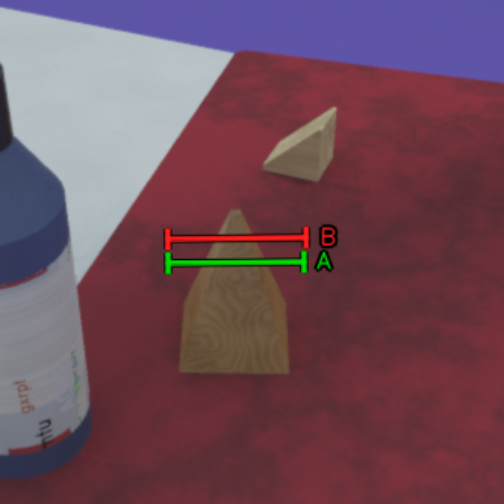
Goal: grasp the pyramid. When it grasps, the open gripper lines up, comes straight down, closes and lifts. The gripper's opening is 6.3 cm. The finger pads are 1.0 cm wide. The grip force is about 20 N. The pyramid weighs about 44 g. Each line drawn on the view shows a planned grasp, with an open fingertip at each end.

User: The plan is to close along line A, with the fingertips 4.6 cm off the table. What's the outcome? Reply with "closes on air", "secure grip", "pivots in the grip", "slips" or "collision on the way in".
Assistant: secure grip
